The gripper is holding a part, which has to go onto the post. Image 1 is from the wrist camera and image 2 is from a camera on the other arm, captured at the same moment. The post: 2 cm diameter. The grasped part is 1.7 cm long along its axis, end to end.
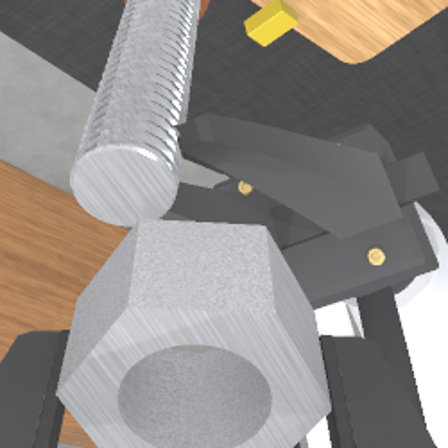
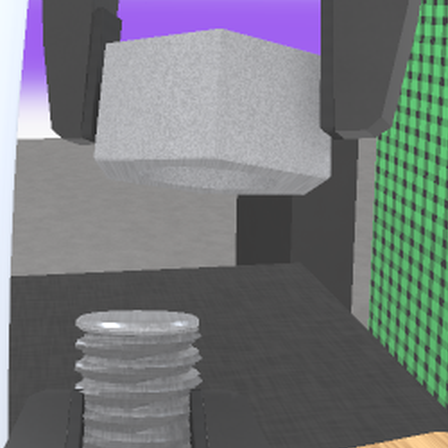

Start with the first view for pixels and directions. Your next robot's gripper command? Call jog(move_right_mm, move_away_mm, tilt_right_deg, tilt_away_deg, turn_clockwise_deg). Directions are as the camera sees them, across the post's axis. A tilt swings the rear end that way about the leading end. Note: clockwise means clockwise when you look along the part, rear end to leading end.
jog(-14.8, -2.3, -2, 6, 0)
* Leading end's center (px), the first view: (196, 303)
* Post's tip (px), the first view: (123, 189)
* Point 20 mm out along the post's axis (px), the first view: (103, 277)
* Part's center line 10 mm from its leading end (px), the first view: (195, 357)
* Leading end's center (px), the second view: (207, 179)
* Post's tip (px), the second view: (137, 316)
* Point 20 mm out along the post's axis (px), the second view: (137, 187)
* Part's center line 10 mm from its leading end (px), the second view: (211, 113)
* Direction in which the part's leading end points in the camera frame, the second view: [-0.09, 0.95, -0.29]
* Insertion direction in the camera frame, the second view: [0.00, 0.97, -0.24]
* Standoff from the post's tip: 20.5 mm
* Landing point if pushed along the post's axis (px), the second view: (211, 325)
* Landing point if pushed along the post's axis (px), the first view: (202, 210)
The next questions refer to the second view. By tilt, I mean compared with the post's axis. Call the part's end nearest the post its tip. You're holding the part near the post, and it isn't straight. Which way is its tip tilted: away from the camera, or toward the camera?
toward
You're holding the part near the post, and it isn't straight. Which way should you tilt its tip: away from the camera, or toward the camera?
away
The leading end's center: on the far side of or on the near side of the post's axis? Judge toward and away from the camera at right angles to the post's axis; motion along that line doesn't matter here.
Near side
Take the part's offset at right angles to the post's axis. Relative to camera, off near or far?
Near
